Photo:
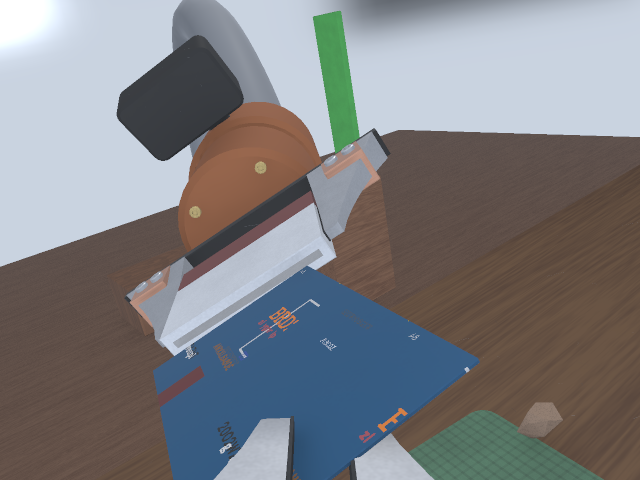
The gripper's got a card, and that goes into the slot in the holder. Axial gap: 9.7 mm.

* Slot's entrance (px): [246, 299]
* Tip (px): [233, 317]
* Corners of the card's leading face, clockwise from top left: [157, 367], [303, 267], [304, 270], [158, 370]
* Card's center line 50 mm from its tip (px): [280, 379]
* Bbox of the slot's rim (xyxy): [172, 248, 323, 348]
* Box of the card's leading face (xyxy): [157, 267, 304, 370]
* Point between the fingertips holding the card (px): [320, 425]
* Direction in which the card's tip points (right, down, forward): [-0.34, -0.15, 0.93]
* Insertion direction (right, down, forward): [-0.08, -0.37, 0.93]
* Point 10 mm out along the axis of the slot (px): [244, 315]
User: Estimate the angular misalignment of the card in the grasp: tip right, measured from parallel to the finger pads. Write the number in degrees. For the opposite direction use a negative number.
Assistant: -20
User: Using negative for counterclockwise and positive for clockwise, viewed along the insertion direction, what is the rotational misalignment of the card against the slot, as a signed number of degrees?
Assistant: +5°
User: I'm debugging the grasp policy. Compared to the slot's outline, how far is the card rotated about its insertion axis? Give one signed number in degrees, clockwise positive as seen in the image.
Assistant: 5°
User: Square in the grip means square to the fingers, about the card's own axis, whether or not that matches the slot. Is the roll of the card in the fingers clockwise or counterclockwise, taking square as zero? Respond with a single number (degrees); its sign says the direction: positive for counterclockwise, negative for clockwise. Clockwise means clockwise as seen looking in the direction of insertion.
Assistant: 29
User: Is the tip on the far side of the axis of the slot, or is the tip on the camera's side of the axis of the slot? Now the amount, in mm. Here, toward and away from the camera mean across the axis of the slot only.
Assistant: Far side, 1.3 mm
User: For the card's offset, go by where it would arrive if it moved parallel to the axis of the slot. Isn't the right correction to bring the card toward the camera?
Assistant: Yes
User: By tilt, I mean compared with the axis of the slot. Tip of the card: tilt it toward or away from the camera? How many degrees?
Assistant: Toward, 14°
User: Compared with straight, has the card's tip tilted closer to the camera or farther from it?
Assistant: Farther from the camera.
